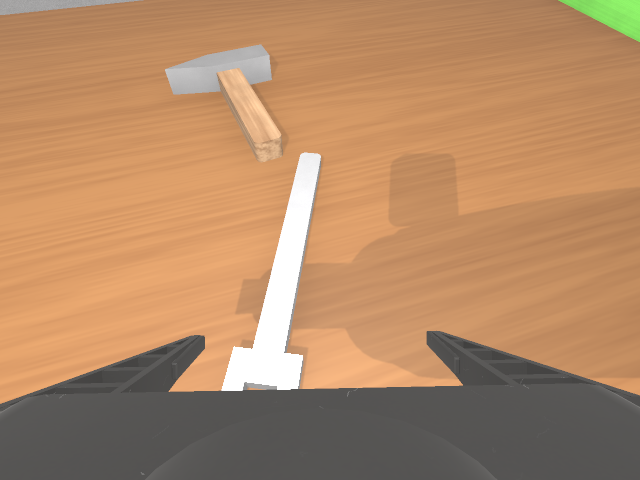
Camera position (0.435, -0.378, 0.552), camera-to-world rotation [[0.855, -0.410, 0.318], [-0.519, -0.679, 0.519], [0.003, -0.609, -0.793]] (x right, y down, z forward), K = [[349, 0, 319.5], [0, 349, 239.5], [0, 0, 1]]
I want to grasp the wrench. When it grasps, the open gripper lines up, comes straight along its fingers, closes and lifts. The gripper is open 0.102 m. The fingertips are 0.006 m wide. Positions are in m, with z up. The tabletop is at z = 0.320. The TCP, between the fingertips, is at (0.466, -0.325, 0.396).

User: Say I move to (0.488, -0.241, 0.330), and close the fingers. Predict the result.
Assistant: It's held firmly, and lifts cleanly.
